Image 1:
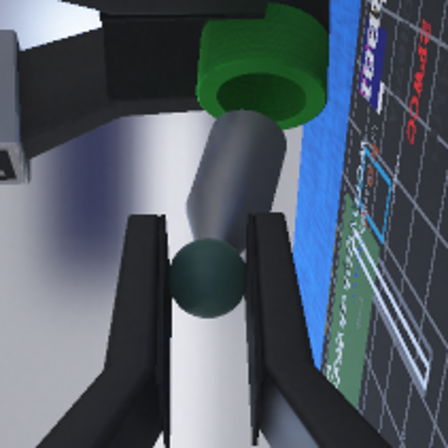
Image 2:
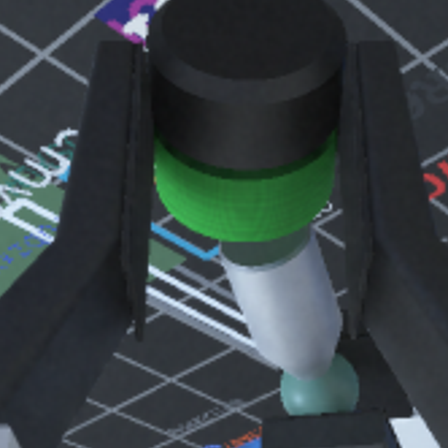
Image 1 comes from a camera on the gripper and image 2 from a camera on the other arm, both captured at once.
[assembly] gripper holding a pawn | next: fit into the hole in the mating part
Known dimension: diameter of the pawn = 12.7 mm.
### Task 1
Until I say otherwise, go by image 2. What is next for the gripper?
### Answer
Tilt the pawn's tail end 17° left and 10° farther from the camera, pivoting on its leading end. Shift the pawn 2.7 mm left and 1.8 mm farther from the camera. Then slide it straight in.

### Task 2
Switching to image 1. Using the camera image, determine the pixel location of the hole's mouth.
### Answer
(261, 99)

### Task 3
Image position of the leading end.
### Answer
(249, 138)

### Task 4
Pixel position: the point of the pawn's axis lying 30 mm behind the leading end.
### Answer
(207, 280)

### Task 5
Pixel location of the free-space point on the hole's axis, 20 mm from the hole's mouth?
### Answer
(255, 206)

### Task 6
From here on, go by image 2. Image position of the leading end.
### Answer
(264, 235)

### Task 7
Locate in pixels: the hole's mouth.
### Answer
(244, 175)

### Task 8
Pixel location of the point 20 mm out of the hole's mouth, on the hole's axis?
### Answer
(243, 275)

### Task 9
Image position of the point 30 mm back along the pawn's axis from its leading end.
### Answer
(320, 390)

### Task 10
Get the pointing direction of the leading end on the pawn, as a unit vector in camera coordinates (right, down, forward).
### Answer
[-0.26, -0.80, -0.54]

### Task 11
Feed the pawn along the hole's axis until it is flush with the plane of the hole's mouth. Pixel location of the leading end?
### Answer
(265, 186)

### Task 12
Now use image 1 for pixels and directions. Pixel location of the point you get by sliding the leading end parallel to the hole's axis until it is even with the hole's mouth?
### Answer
(252, 89)

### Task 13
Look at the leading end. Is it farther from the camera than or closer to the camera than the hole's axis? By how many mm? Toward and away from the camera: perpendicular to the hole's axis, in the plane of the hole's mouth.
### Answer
Closer, 2.7 mm

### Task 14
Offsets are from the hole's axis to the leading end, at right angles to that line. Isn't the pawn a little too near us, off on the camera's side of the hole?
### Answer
Yes

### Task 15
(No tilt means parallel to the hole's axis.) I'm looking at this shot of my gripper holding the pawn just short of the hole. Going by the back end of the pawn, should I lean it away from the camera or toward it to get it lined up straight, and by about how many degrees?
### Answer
Away from the camera, 18°

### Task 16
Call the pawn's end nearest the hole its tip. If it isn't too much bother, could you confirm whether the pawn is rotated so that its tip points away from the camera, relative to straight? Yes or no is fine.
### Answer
Yes
